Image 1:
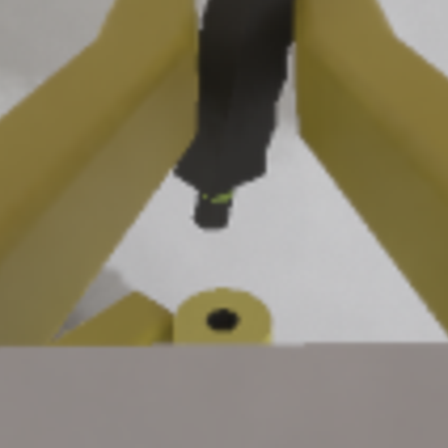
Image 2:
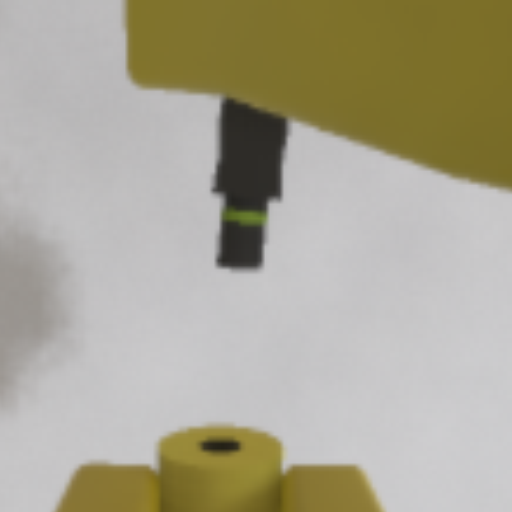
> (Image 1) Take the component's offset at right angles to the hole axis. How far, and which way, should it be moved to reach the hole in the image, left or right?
2 mm right
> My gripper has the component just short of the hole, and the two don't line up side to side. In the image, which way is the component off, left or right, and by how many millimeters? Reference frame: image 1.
Left, 2 mm
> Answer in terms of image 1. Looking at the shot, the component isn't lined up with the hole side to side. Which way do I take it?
Right
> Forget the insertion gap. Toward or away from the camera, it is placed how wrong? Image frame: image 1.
Too much toward the camera
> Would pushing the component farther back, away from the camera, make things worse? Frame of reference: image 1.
No
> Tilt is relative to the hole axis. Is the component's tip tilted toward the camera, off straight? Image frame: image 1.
Yes.
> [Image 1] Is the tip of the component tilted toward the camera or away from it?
toward
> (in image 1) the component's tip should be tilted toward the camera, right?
no
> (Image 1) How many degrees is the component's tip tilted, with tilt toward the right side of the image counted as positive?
-10°
